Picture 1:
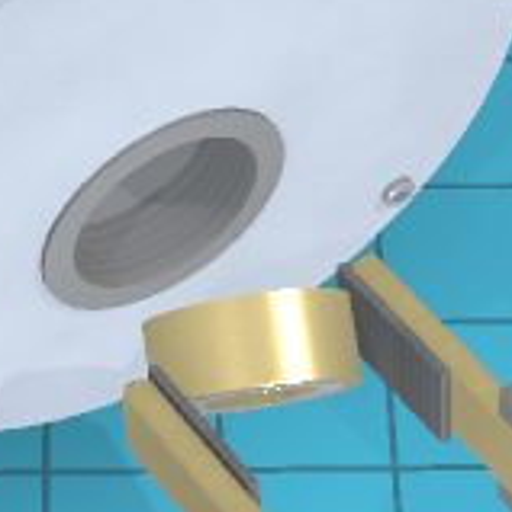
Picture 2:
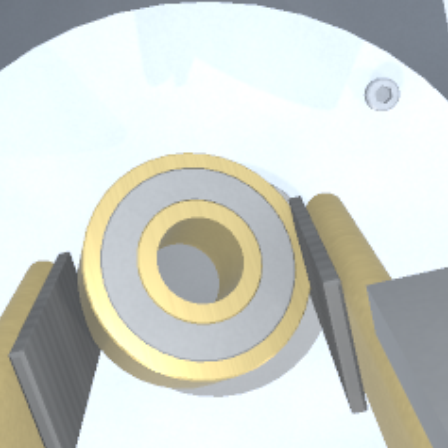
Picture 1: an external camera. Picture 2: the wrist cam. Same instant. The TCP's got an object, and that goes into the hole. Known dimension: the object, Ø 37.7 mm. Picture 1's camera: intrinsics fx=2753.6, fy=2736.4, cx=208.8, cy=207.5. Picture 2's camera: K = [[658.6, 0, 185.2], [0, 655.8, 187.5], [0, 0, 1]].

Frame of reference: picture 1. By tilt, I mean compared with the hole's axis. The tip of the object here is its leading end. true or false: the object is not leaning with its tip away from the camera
true

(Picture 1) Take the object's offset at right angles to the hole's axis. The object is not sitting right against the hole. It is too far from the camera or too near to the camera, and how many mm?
Too far from the camera, by 10 mm.

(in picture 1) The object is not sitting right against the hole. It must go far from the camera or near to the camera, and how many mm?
Near to the camera, by 10 mm.

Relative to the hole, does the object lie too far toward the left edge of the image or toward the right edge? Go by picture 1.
It lies too far toward the right edge.

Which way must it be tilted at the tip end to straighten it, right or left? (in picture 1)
left
